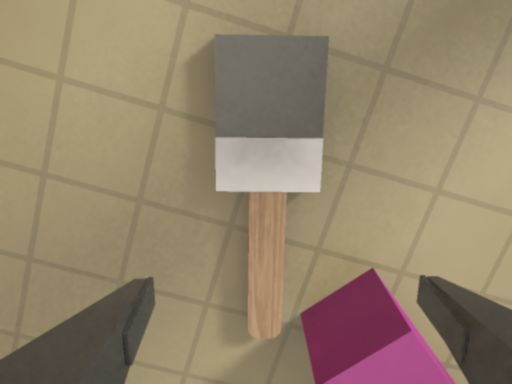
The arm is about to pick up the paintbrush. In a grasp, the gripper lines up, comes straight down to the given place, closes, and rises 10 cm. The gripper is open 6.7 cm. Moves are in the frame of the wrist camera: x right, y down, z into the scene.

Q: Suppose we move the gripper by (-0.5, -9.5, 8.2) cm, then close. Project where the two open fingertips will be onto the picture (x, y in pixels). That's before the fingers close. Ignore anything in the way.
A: (186, 35) and (336, 35)

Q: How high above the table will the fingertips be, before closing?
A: 0.8 cm

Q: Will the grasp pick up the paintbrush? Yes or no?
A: Yes
